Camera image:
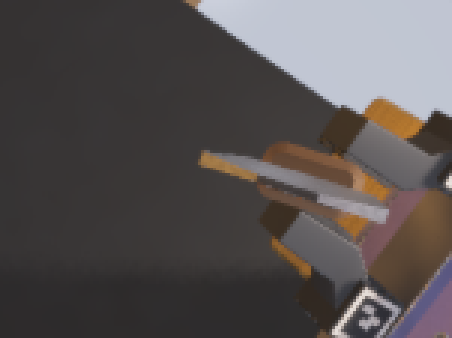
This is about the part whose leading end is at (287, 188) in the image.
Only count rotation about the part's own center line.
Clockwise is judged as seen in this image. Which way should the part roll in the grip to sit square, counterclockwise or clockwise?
Clockwise
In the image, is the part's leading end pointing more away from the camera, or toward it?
Toward
